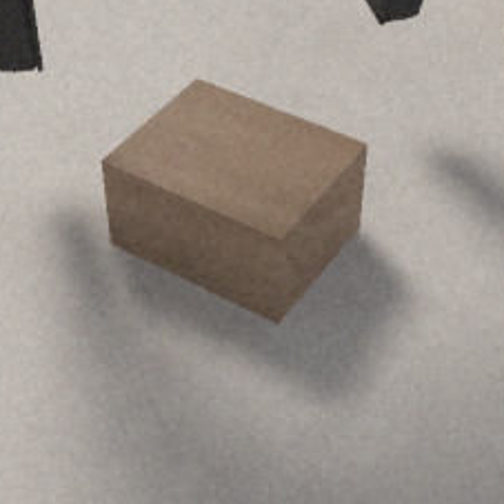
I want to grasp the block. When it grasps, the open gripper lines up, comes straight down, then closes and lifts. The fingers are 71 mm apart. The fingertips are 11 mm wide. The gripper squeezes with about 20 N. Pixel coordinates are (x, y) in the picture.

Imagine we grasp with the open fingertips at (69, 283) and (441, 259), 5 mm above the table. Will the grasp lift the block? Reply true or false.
false
